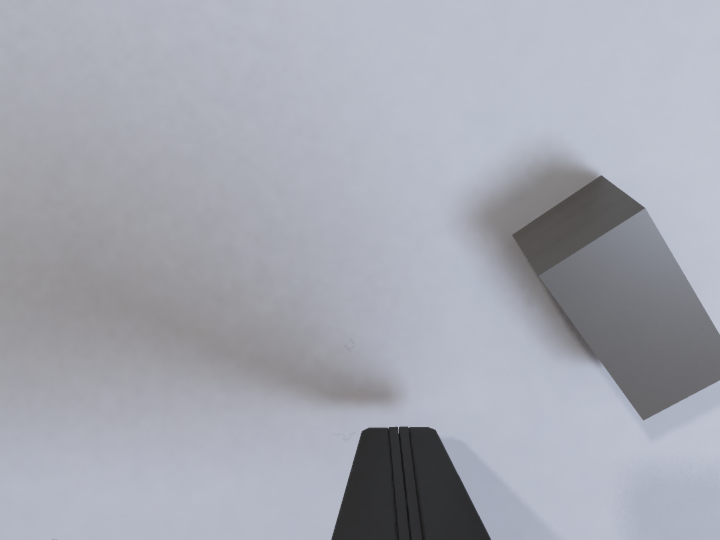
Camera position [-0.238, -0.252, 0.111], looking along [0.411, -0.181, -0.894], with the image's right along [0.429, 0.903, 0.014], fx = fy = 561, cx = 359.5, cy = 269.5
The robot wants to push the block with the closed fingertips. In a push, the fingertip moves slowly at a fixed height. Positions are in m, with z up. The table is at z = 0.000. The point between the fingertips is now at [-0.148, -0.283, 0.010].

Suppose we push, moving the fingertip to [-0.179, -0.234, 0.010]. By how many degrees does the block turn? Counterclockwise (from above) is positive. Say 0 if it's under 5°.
-32

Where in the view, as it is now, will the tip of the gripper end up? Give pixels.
[560, 246]
